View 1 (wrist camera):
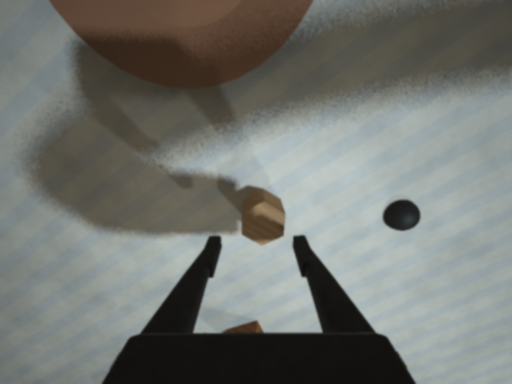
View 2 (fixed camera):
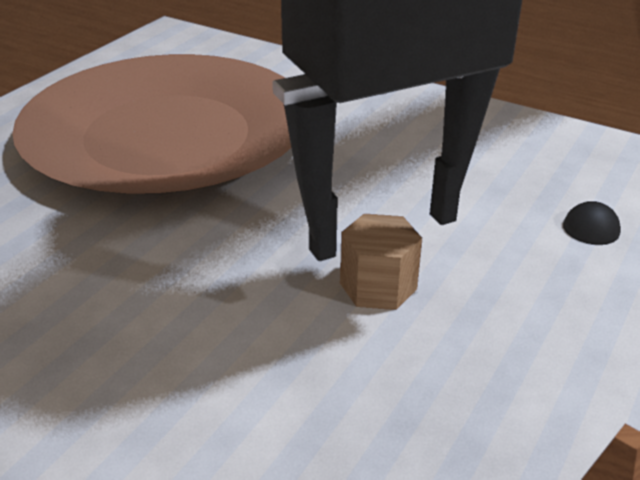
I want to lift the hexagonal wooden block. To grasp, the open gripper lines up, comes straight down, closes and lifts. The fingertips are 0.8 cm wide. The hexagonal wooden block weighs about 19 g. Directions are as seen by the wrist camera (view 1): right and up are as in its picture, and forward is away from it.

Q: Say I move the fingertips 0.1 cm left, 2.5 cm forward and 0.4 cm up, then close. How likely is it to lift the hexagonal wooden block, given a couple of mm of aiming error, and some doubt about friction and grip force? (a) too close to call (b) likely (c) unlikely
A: a
